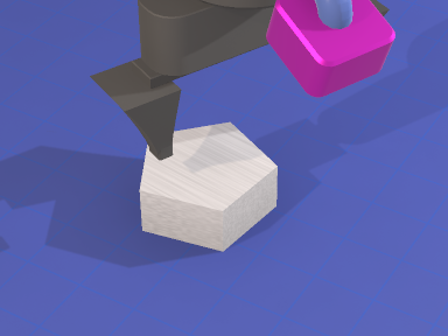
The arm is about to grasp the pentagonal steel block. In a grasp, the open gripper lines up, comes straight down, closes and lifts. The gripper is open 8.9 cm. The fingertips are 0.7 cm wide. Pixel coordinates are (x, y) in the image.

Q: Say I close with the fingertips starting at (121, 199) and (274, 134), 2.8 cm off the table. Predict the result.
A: The fingers miss it, and close on air.
